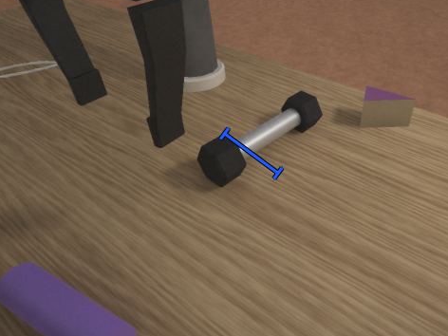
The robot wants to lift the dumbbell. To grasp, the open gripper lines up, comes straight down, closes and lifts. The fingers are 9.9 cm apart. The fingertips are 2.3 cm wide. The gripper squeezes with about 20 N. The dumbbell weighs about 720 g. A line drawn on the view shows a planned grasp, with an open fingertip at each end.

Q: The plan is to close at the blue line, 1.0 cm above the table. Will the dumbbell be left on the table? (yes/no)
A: no
